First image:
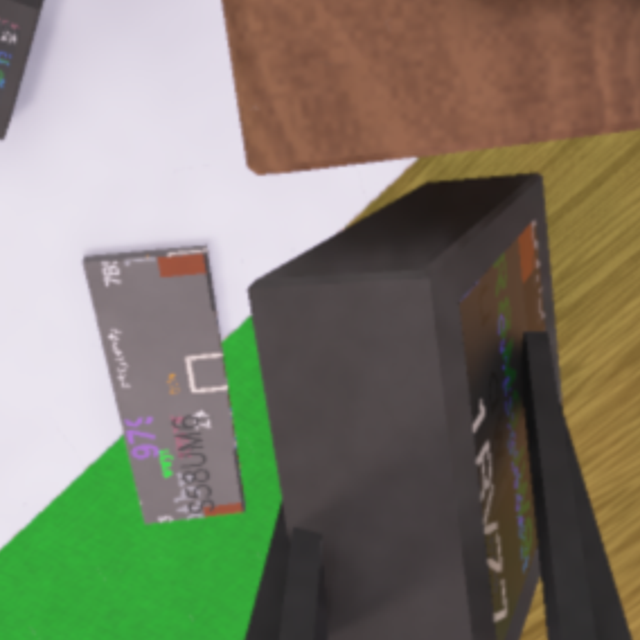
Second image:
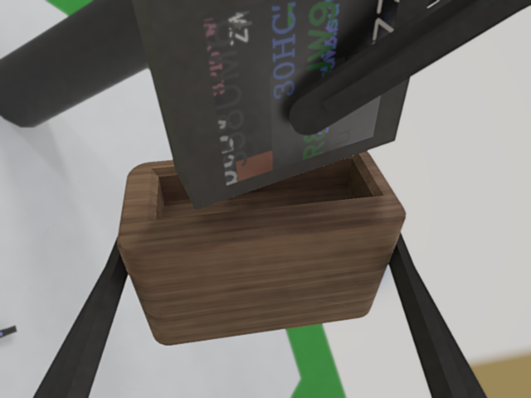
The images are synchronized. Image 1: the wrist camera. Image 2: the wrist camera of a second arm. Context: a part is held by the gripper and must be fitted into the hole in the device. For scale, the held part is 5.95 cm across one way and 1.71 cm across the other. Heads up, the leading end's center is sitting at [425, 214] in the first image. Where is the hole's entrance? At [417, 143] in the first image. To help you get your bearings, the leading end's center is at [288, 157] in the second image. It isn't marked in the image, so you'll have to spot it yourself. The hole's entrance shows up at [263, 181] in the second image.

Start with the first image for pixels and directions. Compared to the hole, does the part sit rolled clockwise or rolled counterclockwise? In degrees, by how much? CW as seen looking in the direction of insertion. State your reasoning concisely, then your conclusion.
Across its leading end, its midline runs from [360, 219] to [493, 209]
Matched to the hole, that would run from [356, 223] to [494, 206]
So it's rolled about 16° counterclockwise
Answer: counterclockwise, 16°

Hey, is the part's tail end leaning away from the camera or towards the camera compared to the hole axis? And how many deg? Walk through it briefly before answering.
Leading end at [425, 214]
30 mm back along its center line: [454, 458]
If it were straight, that would be at [454, 463]
The difference has a component of 4.3 px away from the camera
At about 2.82 px/mm, that's 4.3 / 2.82 = 1.5 mm
Its tail end leans asin(1.5 / 30) = 3° that way, so its leading end points towards the camera
Answer: away, 3°

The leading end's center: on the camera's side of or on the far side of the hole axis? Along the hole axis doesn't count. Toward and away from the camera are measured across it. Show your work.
The first image: leading end at [425, 214], hole at [417, 143]
The second image: leading end at [288, 157], hole at [263, 181]
Let g be the gap along the axis, d the offset away from the first image's camera, and s the offset to the right in the first image
s ≈ 0.0 mm
In the first image it looks 8.0 mm out along the axis: 1.0 g - 0.03 d = 8.0
In the second image it looks 6.9 mm across the axis (right is positive): -0.99 d + 0.17 s = 6.9
Solving: g = 7.8 mm, d = -7.0 mm
Answer: camera's side

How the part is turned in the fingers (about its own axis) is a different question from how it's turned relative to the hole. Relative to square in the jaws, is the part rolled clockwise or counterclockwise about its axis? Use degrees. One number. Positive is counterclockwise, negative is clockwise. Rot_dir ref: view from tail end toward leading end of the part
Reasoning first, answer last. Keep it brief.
Across its leading end, its midline runs from [360, 219] to [493, 209]
Square in the fingers, that would run from [356, 223] to [494, 206]
So it's rolled about 15° counterclockwise
Answer: 15
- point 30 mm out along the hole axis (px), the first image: [445, 385]
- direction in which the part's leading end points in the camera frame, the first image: [-0.12, -0.96, -0.26]
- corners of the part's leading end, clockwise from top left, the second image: [179, 173], [358, 117], [391, 142], [197, 209]
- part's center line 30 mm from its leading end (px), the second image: [288, 48]
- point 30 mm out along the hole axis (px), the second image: [264, 83]
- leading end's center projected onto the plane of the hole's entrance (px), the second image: [286, 179]
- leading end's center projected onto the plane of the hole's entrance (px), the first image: [417, 145]

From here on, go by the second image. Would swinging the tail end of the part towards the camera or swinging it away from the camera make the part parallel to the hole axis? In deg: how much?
away, 1°

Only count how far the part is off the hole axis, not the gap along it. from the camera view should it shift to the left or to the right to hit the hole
to the left
